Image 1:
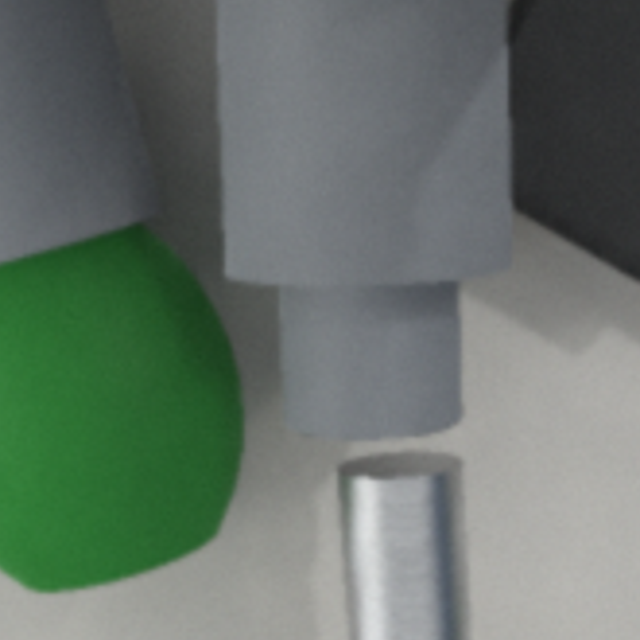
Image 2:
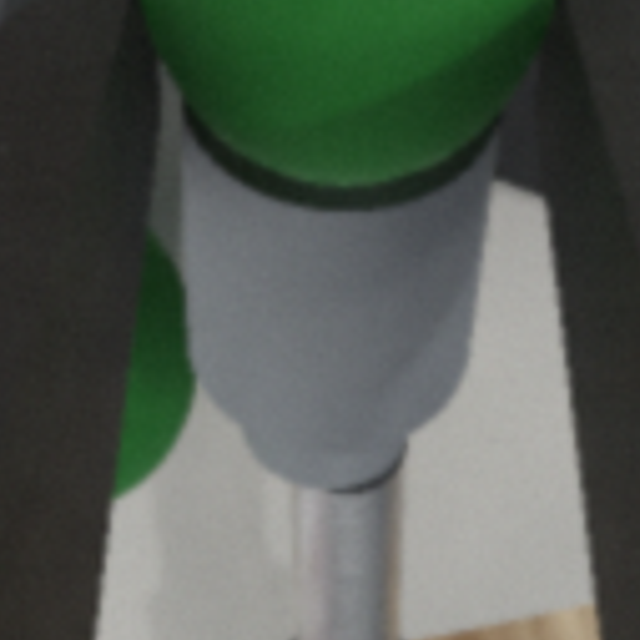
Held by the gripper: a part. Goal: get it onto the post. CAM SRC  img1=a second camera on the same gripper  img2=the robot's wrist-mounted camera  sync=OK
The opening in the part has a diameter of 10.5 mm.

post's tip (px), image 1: (399, 464)
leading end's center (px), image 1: (373, 422)
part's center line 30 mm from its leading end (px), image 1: (362, 47)
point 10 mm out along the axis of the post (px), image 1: (391, 342)
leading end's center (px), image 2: (325, 420)
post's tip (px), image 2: (347, 444)
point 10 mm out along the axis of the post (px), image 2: (347, 378)
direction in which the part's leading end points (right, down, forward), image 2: [-0.03, 0.77, 0.64]
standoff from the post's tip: 0.004 m
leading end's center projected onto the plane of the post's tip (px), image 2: (325, 444)
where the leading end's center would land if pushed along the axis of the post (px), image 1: (376, 466)
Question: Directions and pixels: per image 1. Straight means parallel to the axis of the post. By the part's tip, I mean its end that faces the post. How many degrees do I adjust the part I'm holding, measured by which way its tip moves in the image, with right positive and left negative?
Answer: 2°
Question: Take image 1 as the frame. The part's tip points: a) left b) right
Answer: a
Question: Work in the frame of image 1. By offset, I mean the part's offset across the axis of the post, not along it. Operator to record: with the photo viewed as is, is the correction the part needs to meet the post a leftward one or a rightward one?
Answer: Rightward
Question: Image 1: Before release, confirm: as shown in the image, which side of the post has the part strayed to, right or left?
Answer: Left
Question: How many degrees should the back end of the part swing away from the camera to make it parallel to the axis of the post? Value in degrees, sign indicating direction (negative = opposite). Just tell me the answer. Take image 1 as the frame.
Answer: 1
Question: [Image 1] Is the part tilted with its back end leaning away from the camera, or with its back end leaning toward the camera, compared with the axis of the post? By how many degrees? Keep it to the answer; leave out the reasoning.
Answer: toward, 1°
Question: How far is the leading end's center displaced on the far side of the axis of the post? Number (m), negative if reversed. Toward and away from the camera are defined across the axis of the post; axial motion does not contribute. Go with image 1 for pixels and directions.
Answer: 0.000
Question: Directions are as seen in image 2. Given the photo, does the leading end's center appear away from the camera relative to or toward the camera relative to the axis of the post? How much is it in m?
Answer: 0.000 m
